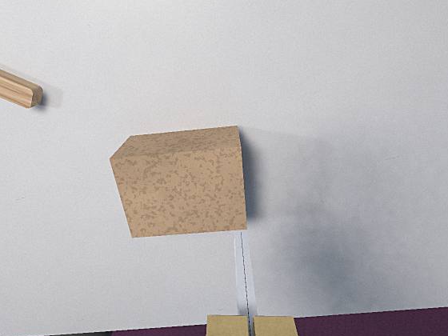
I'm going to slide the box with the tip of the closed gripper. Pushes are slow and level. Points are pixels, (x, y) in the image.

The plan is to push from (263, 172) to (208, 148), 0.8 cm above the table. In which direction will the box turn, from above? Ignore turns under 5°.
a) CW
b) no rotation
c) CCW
c
